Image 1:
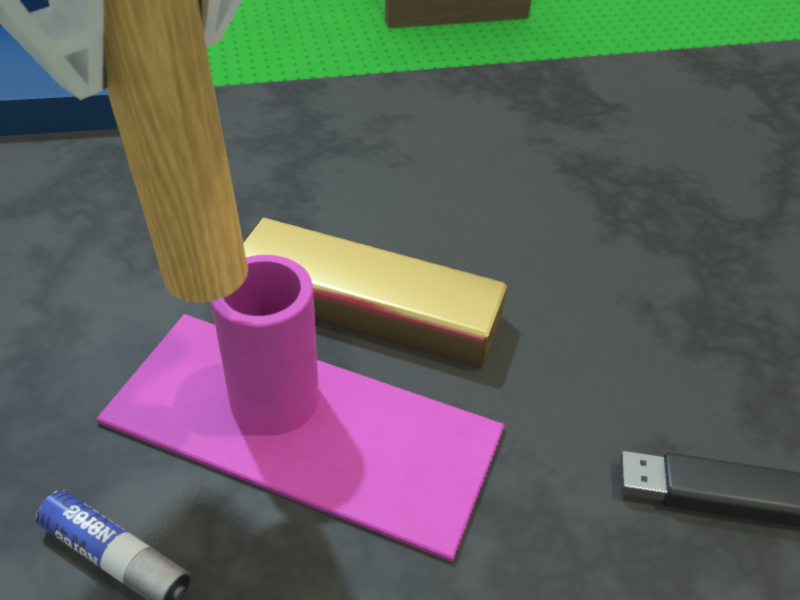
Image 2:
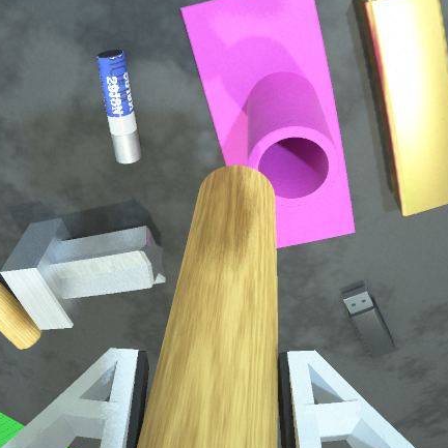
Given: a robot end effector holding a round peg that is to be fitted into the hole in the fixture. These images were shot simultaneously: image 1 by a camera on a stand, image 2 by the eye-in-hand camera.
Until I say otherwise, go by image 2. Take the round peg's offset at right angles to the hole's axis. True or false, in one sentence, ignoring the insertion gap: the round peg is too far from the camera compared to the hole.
False, it is not too far from the camera.
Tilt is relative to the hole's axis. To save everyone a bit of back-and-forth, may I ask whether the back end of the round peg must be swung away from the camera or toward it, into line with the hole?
Away
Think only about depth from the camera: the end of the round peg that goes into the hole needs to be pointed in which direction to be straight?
Toward the camera
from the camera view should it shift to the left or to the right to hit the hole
to the right
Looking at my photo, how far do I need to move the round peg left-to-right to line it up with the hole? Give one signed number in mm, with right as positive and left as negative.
+16 mm
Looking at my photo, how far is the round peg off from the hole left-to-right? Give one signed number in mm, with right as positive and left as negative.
-16 mm
